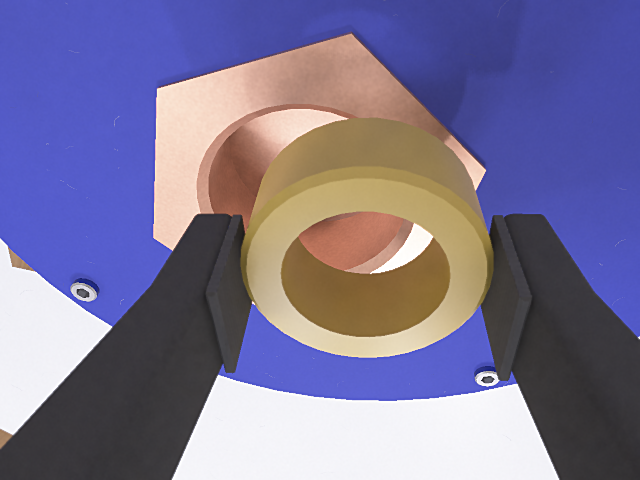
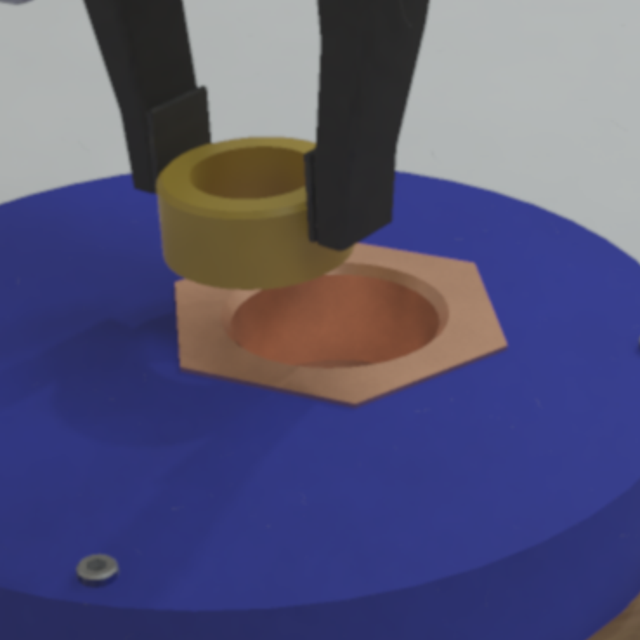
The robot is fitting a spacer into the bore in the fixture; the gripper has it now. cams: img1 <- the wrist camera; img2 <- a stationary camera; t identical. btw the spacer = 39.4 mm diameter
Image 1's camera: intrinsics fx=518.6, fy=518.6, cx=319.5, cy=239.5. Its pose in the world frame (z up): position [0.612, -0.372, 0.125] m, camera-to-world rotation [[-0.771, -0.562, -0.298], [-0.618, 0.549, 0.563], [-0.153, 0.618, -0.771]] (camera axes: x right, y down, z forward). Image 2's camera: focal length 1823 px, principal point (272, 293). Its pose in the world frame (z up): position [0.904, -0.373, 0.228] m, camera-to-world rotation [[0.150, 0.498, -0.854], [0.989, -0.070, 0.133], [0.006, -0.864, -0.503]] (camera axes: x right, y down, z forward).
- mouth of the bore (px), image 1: (305, 207)
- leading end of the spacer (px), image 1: (364, 219)
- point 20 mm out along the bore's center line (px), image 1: (294, 270)
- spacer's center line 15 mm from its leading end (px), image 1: (364, 274)
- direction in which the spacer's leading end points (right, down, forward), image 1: [0.07, -0.62, 0.78]
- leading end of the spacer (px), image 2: (259, 245)
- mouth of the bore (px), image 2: (334, 312)
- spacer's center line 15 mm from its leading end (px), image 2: (254, 178)
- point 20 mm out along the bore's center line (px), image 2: (332, 224)
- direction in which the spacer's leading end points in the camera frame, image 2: [0.06, 0.89, 0.46]
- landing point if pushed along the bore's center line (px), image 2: (261, 310)
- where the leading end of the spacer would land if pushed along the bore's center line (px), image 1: (366, 174)

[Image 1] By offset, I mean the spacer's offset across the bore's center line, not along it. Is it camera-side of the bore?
Yes.

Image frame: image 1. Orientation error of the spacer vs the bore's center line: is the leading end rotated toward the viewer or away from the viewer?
away

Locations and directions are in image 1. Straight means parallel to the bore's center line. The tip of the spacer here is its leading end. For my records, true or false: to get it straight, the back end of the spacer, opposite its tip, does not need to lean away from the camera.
False

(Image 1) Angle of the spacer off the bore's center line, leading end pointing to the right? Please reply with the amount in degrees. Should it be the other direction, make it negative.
-1

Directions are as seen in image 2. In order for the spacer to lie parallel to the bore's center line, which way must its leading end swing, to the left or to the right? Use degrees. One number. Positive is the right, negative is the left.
-2

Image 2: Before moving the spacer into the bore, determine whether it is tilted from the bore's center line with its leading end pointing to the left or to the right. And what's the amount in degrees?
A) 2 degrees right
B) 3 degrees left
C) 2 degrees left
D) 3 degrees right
A

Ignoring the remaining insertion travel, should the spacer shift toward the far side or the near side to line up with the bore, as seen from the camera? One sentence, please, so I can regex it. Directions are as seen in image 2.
It should shift toward the near side.

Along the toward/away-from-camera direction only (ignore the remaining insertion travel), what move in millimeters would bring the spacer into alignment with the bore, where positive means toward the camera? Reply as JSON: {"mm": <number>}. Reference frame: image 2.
{"mm": 2.0}
